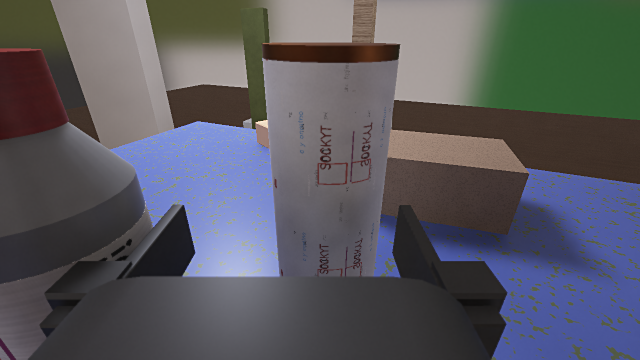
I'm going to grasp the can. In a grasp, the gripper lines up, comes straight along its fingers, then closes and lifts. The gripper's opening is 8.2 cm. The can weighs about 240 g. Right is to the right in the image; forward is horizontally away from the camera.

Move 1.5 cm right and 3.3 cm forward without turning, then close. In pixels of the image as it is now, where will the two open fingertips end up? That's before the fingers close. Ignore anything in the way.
(246, 190) and (410, 191)

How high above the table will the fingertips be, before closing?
6.7 cm

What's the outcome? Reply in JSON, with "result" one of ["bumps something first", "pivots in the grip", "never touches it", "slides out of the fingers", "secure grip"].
{"result": "secure grip"}

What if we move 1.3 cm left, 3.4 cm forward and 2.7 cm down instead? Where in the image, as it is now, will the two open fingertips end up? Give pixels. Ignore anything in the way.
(200, 233) and (350, 233)

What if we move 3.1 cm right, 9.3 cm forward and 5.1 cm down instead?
(292, 212) and (399, 212)
